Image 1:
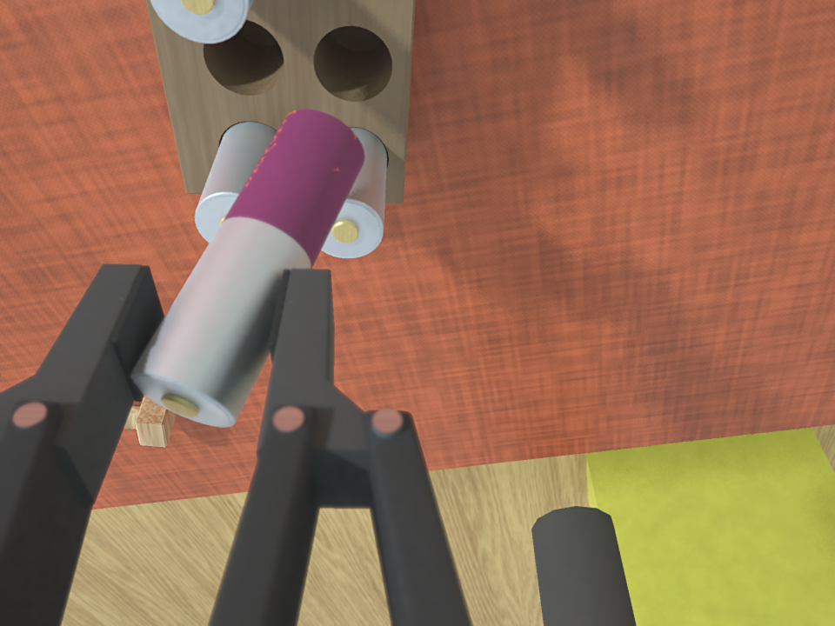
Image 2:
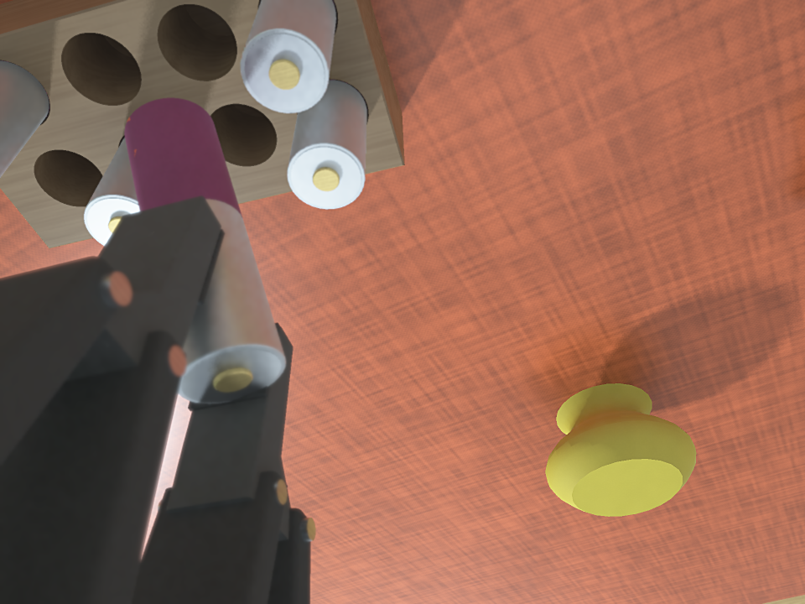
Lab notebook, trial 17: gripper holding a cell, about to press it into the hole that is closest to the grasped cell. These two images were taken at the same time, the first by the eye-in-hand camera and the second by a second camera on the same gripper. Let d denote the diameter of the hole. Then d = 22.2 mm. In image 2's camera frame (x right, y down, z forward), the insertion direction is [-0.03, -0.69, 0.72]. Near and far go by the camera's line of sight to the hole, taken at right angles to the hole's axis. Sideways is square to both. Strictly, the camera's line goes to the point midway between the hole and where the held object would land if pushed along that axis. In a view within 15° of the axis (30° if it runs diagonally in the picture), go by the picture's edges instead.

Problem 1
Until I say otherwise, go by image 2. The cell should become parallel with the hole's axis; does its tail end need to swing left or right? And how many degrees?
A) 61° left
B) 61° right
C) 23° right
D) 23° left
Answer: D
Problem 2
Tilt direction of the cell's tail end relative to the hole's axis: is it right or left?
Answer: Right
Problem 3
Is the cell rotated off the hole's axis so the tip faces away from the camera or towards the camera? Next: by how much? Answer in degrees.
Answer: 1° towards
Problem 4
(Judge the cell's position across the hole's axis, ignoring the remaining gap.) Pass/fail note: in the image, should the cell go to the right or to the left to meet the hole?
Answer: To the left
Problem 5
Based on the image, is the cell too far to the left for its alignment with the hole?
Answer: No
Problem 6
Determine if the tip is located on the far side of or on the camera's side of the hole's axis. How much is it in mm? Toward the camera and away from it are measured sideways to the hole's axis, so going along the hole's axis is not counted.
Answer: 3.1 mm to the far side
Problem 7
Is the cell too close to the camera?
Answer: No.
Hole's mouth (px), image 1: (353, 65)
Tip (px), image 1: (323, 143)
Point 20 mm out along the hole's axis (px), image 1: (348, 99)
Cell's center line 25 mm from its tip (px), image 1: (280, 222)
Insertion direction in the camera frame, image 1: [-0.01, -0.71, 0.71]
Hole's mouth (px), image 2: (197, 44)
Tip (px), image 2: (170, 132)
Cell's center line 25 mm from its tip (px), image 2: (189, 206)
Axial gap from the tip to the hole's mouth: 42.2 mm
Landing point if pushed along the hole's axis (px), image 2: (203, 58)
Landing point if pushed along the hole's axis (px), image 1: (337, 63)
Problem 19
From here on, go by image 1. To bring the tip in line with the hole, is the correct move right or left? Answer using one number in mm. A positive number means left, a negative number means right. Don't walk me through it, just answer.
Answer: -4.4
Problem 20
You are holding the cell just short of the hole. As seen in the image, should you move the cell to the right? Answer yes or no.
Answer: Yes
